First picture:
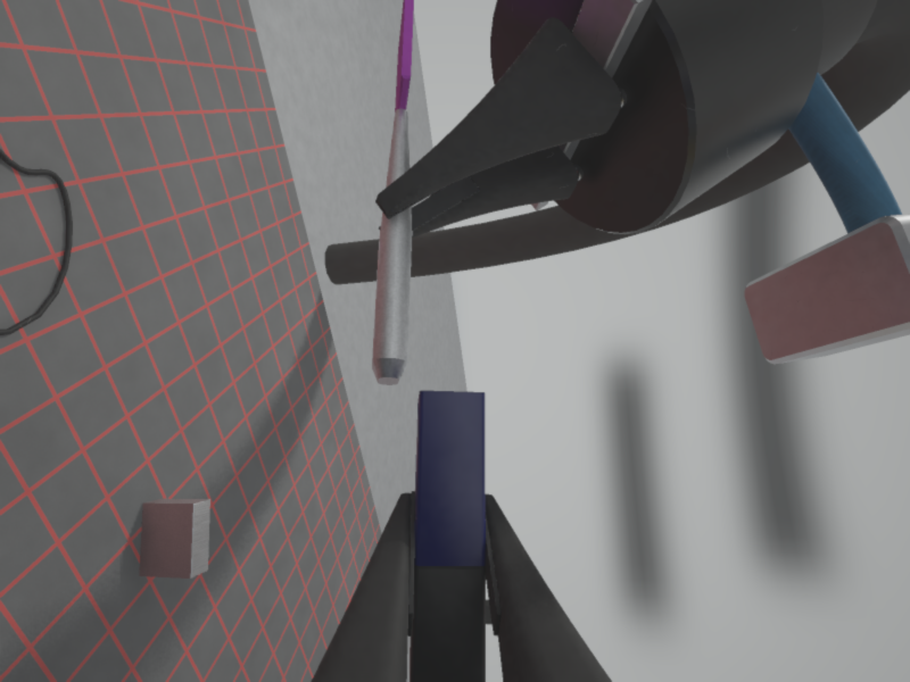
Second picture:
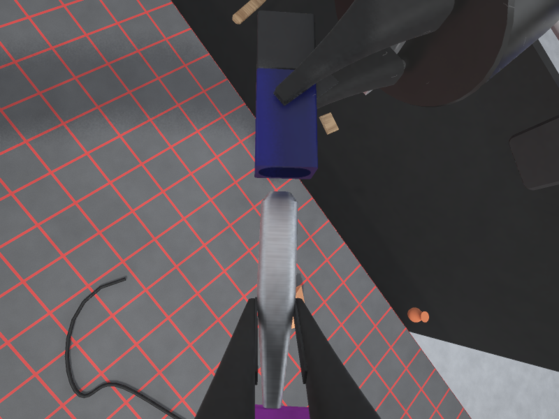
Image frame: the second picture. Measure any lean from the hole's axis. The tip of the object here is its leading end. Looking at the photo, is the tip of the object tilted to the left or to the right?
To the right.
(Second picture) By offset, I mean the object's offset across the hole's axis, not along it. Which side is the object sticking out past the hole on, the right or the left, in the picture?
left
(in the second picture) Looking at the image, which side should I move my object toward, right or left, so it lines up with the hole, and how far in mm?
Right, 1.7 mm
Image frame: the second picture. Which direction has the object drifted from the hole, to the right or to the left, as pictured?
It has drifted to the left.
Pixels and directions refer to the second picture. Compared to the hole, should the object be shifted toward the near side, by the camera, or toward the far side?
Toward the near side, 14.8 mm.
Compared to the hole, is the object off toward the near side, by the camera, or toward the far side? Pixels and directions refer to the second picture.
Toward the far side, 14.8 mm.
